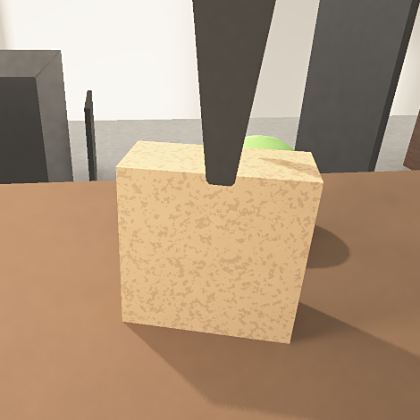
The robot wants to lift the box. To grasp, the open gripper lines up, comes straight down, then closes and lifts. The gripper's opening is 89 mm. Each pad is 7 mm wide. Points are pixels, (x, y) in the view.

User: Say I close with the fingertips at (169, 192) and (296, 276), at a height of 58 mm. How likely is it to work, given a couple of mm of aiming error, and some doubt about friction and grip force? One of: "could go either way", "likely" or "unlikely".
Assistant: unlikely
